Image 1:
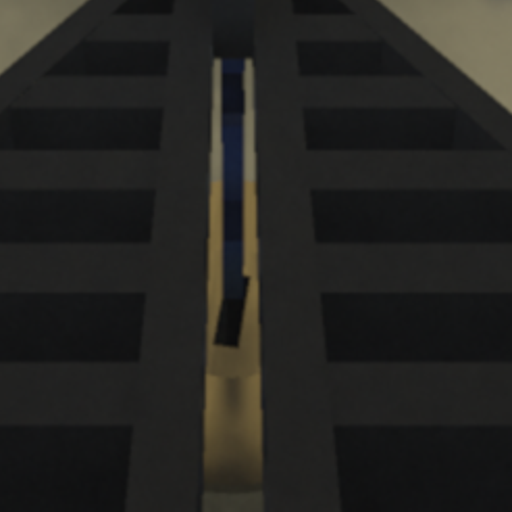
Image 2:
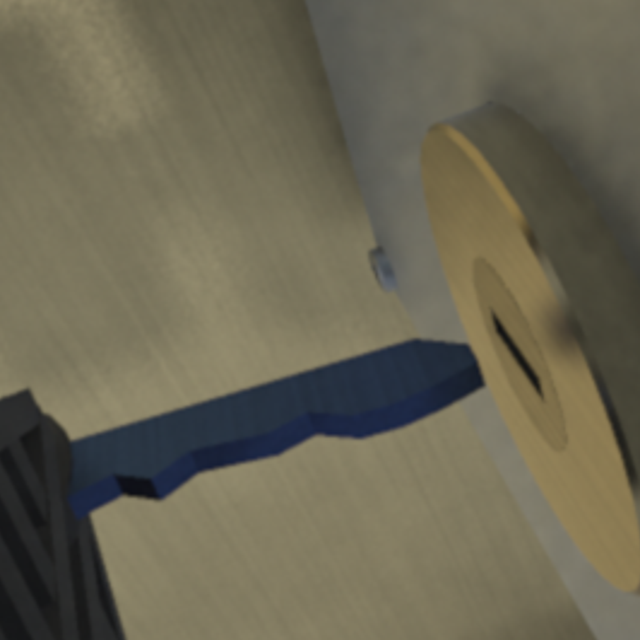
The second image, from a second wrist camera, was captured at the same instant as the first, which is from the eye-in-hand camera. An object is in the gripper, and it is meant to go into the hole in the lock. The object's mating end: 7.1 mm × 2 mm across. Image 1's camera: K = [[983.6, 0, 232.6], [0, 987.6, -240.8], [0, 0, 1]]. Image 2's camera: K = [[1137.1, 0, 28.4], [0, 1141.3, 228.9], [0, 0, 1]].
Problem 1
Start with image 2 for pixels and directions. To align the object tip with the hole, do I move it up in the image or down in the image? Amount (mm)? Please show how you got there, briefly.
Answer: Tip at (477, 364), hole at (517, 353)
Gap along the axis ≈ 2.5 mm
Pushed straight in, it lands at (516, 351)
Its miss has a component of 1.6 px up in the image
Scale that way ≈ 16.17 px/mm
Offset = 1.6 / 16.17 = 0.1 mm
=> 0.1 mm down
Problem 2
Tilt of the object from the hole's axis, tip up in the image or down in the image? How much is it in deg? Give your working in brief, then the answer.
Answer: Tip at (477, 364)
20 mm back along its center line: (182, 450)
If it were straight, that would be at (184, 464)
The difference has a component of 14.7 px up in the image
At about 15.21 px/mm, that's 14.7 / 15.21 = 1.0 mm
Its rear end leans asin(1.0 / 20) = 3° that way, so its tip points down in the image
=> 3 degrees down
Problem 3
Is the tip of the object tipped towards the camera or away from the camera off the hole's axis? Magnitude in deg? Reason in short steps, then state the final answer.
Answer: If it were straight, the object would be seen about 81° from end-on
It's seen about 85° from end-on
Its rear end leans 85 - 81 = 4° away from the camera, so its tip points towards the camera
=> 4 degrees towards
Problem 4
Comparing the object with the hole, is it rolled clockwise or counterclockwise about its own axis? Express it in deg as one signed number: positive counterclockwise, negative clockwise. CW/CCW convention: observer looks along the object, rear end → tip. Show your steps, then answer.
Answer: Across its tip, its midline runs from (474, 352) to (481, 377)
Matched to the hole, that would run from (474, 353) to (480, 375)
So it's rolled about 9° counterclockwise
=> 9
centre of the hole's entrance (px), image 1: (232, 309)
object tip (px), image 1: (232, 289)
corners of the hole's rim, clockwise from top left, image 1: (226, 272), (250, 276), (238, 349), (212, 345)
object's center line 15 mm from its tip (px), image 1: (232, 154)
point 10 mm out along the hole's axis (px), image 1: (232, 230)
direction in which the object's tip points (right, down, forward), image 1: [0.00, 0.95, 0.32]
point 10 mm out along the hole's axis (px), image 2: (365, 404)
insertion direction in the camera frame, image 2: [0.92, -0.35, -0.15]
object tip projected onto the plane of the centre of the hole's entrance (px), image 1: (232, 308)
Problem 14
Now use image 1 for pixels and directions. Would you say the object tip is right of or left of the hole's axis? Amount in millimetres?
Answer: 0.0 mm
